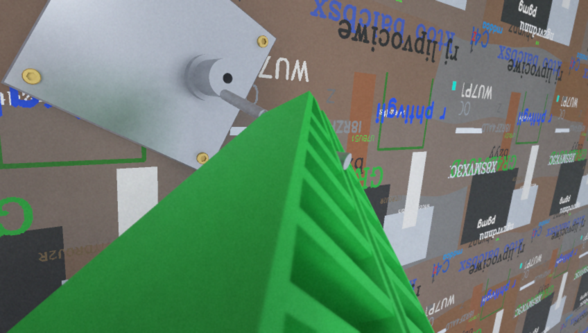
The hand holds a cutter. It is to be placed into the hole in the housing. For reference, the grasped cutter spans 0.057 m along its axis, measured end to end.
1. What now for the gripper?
Swing the cutter's back end 10 deg toward the top of the picture, pivoting on its leading end. Move the cutter 5 mm toward the top of the picture and 6 mm to the far side. Then push it straight in.
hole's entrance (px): [227, 78]
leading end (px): [224, 94]
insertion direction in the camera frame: [-0.56, -0.21, 0.80]
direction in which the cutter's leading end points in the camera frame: [-0.54, -0.37, 0.76]
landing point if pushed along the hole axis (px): [210, 92]
